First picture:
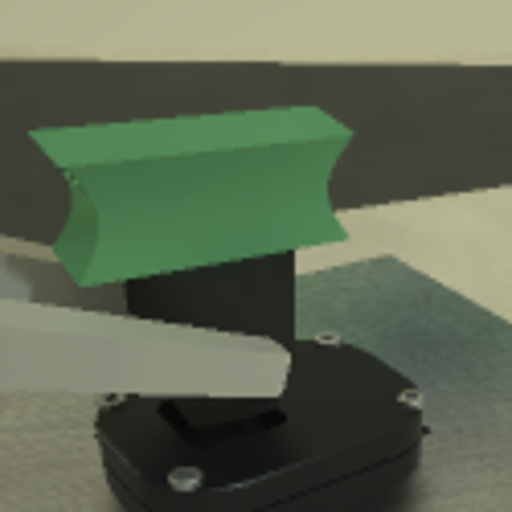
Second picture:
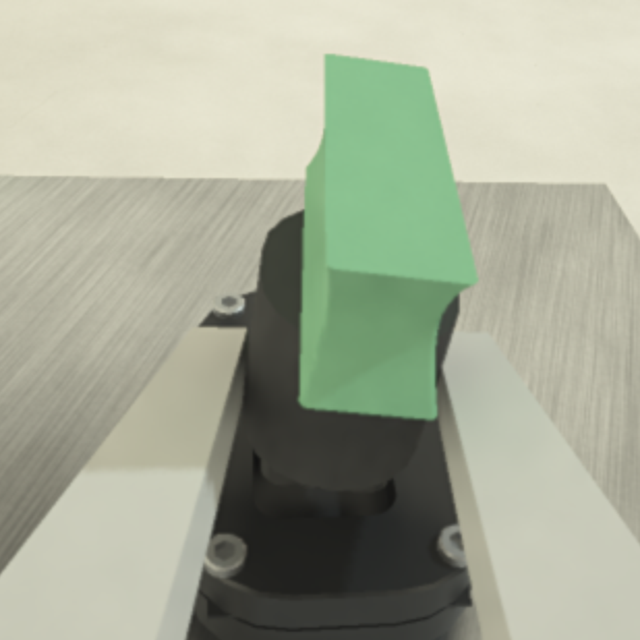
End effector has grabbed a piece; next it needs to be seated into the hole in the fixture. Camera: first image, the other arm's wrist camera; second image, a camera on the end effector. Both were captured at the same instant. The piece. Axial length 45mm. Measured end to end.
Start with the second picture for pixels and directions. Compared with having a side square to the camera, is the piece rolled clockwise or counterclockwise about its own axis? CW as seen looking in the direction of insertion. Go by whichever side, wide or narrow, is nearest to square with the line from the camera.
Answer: Counterclockwise

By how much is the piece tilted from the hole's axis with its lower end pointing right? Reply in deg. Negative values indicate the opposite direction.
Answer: -5

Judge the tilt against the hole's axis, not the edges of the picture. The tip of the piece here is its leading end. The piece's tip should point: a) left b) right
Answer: b

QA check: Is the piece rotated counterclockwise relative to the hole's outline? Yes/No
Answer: No

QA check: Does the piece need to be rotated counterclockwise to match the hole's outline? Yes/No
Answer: Yes

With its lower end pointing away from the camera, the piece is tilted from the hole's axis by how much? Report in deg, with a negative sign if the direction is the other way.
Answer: 0
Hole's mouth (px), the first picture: (221, 413)
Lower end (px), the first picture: (220, 396)
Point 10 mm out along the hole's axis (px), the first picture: (216, 362)
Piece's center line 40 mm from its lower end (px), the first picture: (203, 168)
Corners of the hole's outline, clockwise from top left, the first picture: (149, 405), (242, 378), (294, 421), (198, 453)
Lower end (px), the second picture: (323, 440)
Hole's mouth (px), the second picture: (322, 458)
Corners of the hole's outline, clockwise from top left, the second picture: (252, 408), (381, 405), (400, 514), (253, 519)
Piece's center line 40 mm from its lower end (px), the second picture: (378, 187)
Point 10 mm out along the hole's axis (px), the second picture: (327, 405)
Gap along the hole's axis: 3 mm
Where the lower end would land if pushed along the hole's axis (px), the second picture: (322, 458)
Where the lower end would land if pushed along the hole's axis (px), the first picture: (221, 413)
